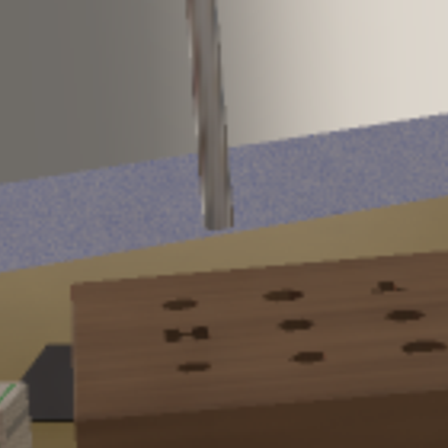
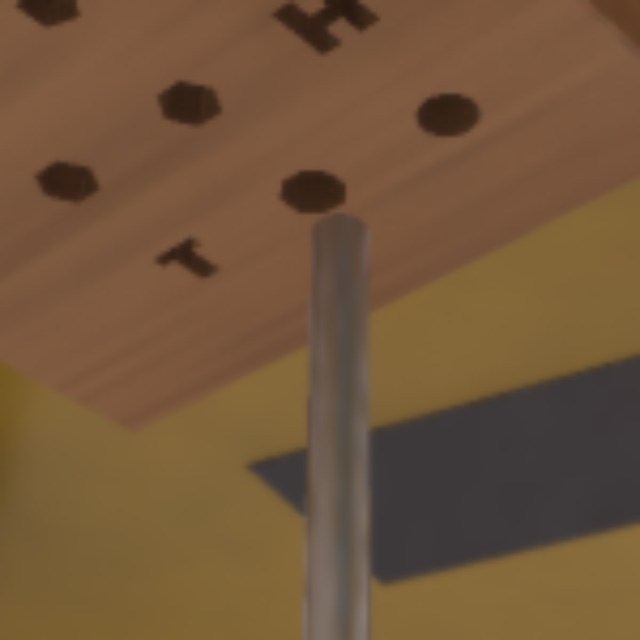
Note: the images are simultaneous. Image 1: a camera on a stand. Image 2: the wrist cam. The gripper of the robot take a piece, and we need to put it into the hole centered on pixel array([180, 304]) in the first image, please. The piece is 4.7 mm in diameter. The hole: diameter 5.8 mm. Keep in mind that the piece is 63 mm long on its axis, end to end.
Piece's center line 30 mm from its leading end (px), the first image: (203, 33)
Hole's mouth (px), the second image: (448, 115)

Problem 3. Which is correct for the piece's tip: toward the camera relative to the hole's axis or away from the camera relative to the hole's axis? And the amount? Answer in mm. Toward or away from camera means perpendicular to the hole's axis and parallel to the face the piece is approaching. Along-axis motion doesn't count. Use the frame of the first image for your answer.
Toward, 6.6 mm

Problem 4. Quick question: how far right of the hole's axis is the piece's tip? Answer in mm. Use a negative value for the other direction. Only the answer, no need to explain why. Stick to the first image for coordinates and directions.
7.0

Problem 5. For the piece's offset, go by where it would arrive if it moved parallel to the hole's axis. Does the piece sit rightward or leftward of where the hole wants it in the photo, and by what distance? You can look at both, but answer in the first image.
Rightward, 7.0 mm
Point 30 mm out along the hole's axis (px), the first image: (164, 119)
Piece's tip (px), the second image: (340, 231)
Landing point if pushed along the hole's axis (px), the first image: (225, 313)
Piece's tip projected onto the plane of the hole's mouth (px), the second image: (340, 109)
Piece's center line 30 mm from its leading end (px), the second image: (337, 559)
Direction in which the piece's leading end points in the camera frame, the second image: [0.01, -0.76, 0.65]
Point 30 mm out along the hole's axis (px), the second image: (462, 400)
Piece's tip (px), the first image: (218, 226)
